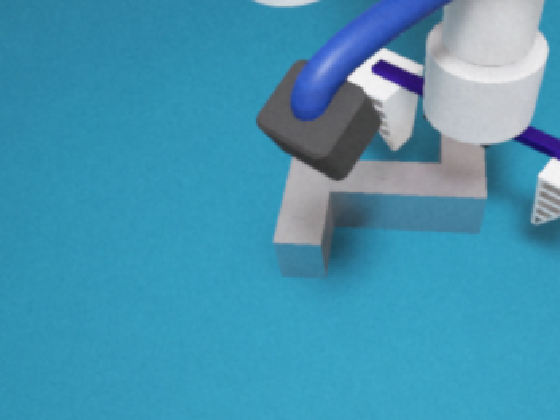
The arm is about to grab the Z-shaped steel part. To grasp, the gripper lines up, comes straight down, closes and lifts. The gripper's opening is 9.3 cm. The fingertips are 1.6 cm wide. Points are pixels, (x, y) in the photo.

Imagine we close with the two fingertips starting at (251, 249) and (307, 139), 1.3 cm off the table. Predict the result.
It slips out as the fingers close.
